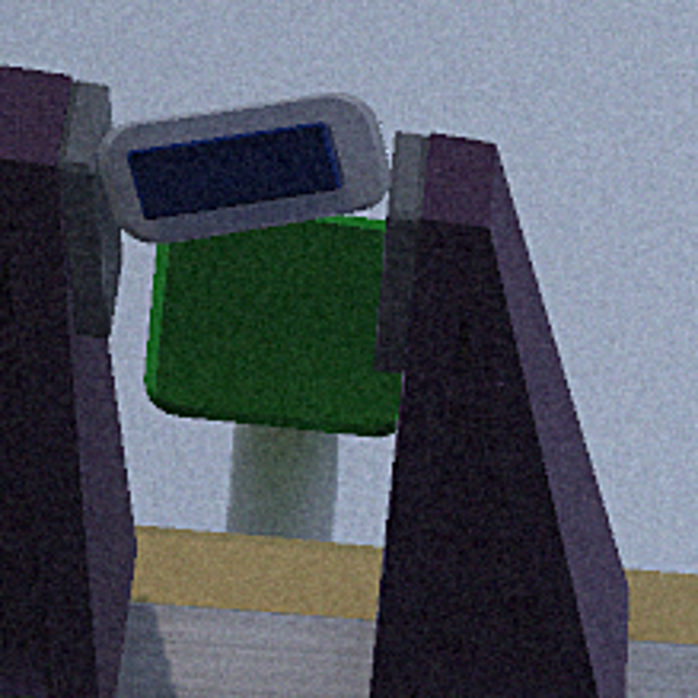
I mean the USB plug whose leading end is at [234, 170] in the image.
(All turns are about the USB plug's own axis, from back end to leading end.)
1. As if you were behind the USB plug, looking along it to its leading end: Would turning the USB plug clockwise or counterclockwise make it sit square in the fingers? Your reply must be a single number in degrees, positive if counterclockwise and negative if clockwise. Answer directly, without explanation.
19
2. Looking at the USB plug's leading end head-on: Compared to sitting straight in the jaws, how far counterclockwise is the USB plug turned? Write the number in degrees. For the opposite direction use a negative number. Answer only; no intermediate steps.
19
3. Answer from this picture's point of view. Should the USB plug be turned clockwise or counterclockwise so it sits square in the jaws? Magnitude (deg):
Clockwise, 19 degrees
